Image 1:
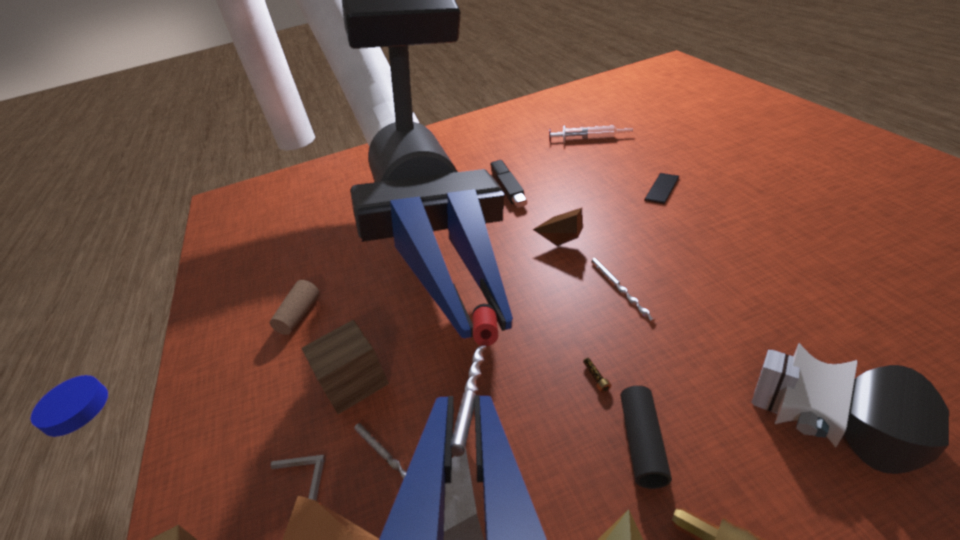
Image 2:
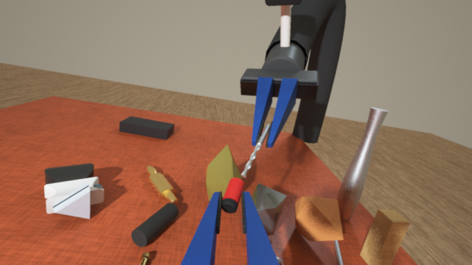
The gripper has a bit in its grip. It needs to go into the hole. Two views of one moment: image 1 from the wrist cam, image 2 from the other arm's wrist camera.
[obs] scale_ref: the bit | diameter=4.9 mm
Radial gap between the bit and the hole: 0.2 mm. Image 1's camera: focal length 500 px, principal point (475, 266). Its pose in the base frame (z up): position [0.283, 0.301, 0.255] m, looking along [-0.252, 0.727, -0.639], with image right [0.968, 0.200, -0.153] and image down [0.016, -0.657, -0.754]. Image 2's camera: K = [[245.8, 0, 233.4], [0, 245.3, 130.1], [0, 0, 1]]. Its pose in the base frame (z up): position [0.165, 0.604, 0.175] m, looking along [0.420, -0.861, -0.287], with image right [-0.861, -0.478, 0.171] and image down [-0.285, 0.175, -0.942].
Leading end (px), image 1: (480, 349)
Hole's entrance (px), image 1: (485, 335)
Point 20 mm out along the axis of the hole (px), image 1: (488, 356)
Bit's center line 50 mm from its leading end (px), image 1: (465, 412)
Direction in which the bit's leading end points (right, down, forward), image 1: [0.11, -0.28, 0.95]
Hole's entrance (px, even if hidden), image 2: (236, 183)
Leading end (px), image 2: (243, 176)
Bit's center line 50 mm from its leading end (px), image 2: (262, 138)
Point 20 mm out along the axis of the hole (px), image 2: (242, 165)
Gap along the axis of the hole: 0.010 m
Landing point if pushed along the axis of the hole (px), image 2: (240, 185)
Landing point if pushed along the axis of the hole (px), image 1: (480, 338)

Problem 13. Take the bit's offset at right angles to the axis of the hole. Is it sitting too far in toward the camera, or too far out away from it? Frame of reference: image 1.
Too far out away from it

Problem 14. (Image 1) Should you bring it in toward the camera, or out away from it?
In toward the camera

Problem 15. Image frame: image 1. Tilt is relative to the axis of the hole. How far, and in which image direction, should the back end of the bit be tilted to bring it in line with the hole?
8° to the right

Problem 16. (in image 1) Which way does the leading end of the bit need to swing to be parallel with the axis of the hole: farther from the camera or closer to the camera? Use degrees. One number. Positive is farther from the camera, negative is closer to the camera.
-3

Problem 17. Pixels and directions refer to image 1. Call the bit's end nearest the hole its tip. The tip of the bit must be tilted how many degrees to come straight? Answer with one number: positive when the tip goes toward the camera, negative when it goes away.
+3°

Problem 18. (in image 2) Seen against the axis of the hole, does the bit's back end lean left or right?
Right
